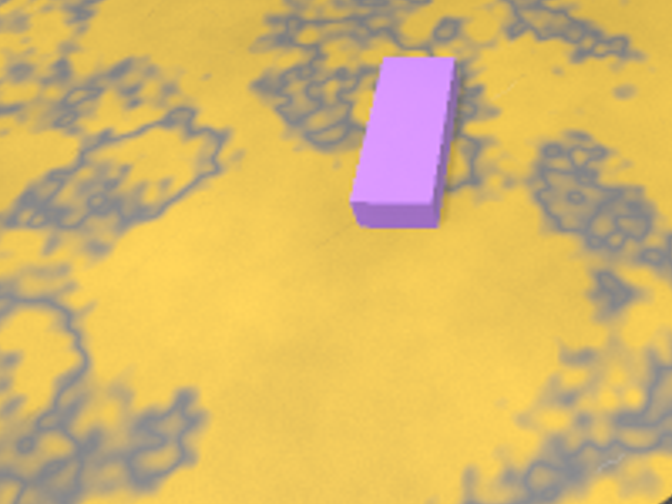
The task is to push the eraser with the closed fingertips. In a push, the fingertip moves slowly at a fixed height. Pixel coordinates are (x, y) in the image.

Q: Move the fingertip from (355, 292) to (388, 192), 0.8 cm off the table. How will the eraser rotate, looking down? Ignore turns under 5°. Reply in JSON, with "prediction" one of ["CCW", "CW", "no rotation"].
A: {"prediction": "no rotation"}
